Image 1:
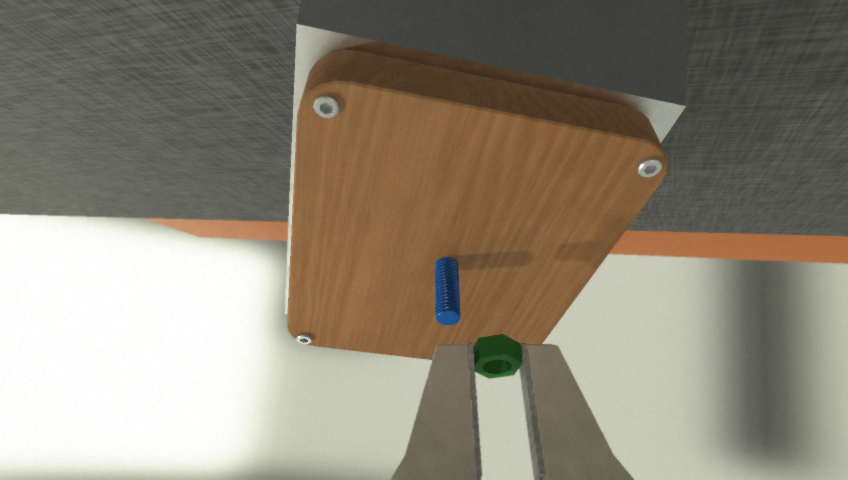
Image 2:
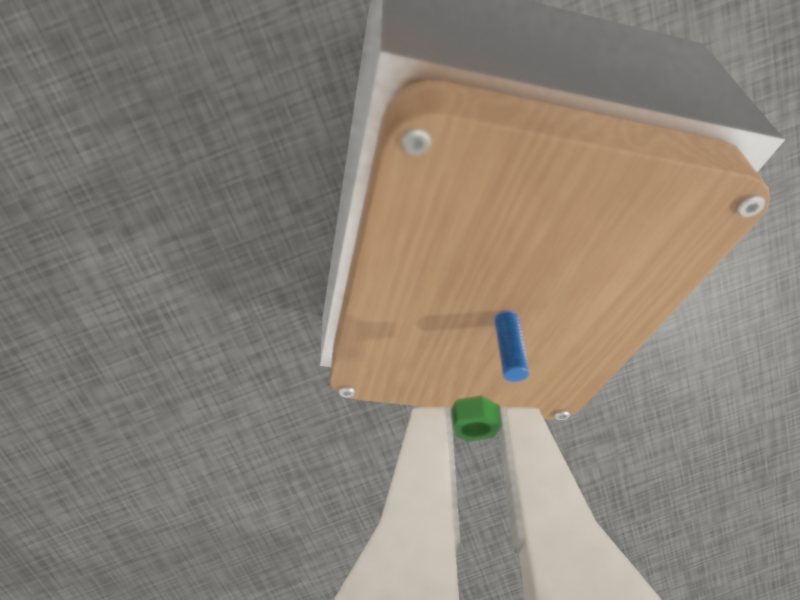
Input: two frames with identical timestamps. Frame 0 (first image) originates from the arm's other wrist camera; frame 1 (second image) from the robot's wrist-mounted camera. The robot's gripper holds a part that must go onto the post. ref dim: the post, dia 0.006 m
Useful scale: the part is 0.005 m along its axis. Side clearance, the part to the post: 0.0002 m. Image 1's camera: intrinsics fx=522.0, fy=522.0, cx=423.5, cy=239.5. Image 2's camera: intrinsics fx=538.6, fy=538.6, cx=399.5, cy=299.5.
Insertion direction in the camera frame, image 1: [0.01, -0.74, 0.67]
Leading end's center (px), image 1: (495, 346)
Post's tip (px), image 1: (448, 318)
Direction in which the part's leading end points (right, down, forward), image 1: [0.00, -0.75, 0.66]
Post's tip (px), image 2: (516, 375)
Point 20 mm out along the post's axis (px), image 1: (450, 400)

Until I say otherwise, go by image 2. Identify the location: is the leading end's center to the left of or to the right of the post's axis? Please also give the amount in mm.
Left, 10 mm

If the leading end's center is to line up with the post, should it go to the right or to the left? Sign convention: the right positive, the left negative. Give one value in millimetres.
10

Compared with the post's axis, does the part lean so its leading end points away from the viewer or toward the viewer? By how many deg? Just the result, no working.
Away, 1°
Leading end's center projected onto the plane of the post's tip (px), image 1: (492, 317)
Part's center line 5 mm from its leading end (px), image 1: (497, 366)
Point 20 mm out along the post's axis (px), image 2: (531, 461)
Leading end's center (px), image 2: (473, 407)
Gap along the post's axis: 8 mm
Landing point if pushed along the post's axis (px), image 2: (470, 377)
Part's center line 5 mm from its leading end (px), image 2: (475, 429)
